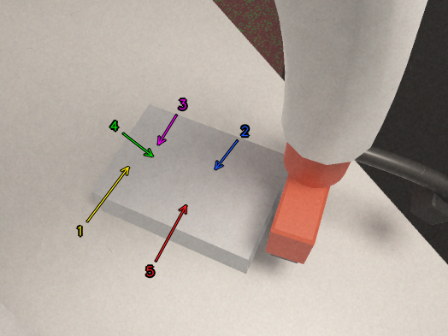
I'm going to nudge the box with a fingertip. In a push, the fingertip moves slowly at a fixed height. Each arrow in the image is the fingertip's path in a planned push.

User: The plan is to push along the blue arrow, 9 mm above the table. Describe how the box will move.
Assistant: It slides along with almost no turn.
